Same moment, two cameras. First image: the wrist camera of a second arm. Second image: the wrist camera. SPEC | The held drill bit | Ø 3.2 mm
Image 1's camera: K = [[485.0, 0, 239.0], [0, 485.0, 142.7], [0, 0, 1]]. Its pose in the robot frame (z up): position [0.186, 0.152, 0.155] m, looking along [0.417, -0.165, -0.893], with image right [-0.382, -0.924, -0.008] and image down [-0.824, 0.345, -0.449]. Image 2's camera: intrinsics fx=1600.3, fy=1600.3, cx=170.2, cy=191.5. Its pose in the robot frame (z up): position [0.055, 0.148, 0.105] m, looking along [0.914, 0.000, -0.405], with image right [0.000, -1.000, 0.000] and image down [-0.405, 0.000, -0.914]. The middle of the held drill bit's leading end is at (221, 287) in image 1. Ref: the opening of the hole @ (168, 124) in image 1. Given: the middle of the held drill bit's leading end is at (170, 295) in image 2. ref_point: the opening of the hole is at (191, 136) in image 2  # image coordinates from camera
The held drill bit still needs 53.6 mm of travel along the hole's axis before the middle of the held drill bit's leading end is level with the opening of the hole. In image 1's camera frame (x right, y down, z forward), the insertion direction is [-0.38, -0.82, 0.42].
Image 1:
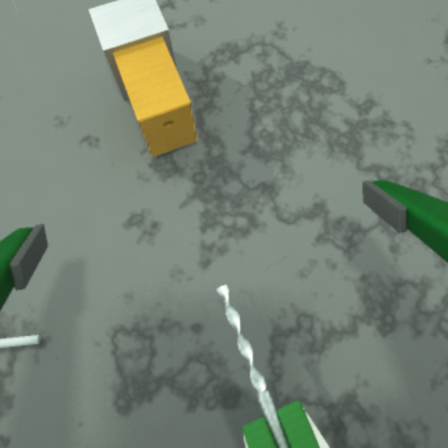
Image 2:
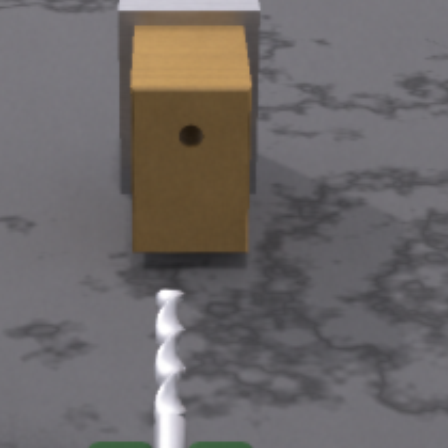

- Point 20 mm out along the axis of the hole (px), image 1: (189, 178)
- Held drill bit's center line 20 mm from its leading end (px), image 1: (251, 364)
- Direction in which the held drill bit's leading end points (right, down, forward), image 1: [-0.38, -0.82, 0.42]
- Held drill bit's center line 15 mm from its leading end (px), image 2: (170, 364)
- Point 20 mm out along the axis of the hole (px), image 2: (193, 194)
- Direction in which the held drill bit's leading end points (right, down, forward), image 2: [0.00, -0.40, 0.91]
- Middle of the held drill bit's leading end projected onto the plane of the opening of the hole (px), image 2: (170, 117)
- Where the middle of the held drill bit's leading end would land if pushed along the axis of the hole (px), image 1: (158, 122)

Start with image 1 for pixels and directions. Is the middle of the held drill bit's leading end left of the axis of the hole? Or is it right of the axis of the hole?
Left

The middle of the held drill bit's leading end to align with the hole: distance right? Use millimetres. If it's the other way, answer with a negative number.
+2.8

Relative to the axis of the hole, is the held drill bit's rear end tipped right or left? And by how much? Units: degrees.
0°

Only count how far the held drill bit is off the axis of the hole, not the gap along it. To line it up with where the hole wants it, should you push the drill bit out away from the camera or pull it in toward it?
Push out
